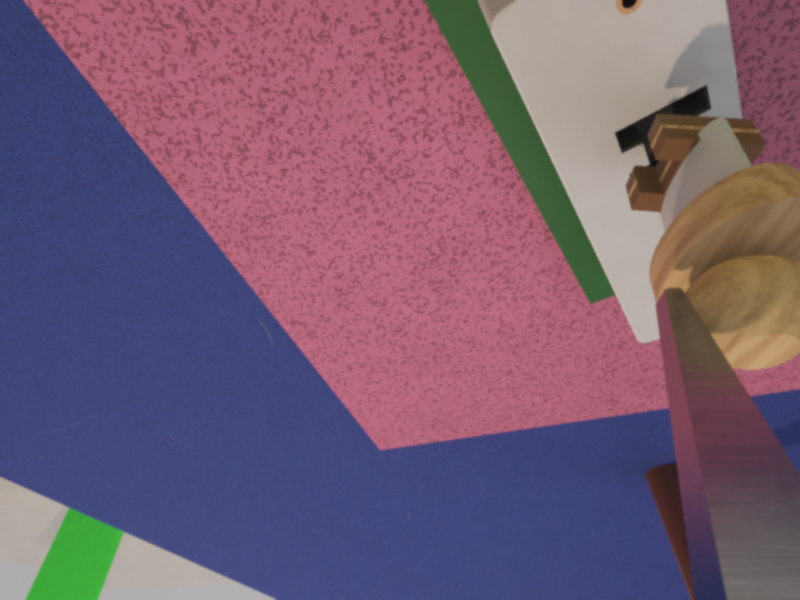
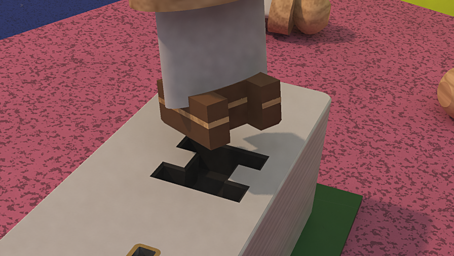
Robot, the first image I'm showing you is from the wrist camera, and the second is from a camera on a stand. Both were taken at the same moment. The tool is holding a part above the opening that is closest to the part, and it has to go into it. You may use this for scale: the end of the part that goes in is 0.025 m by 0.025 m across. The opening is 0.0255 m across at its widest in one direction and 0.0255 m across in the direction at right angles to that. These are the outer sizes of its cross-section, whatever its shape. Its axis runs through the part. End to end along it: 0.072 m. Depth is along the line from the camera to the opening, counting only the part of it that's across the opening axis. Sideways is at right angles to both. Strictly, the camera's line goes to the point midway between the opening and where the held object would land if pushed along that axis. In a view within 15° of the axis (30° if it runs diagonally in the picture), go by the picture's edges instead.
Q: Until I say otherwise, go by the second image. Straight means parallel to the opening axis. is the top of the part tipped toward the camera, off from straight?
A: no

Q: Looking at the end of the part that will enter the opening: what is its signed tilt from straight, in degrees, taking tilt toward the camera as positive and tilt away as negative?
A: 4°

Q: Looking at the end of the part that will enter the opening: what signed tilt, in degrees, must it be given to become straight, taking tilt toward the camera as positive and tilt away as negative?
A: -4°

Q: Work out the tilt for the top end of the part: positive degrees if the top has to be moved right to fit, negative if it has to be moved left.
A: +9°

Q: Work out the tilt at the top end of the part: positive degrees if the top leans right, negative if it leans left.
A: -9°

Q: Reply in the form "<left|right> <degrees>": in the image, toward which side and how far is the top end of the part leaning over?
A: left 9

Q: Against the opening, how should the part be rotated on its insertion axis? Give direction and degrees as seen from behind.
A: Anticlockwise 33°

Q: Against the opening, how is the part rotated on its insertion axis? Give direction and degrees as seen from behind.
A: Clockwise 33°

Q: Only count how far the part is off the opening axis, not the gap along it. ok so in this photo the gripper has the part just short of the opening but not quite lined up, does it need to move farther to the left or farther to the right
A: farther to the left

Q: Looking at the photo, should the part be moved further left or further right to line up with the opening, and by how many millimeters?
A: Further left, 1.4 mm

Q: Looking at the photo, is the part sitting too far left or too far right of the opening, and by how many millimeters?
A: Too far right, 1.4 mm

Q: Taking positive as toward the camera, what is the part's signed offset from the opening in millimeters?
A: -3.7 mm
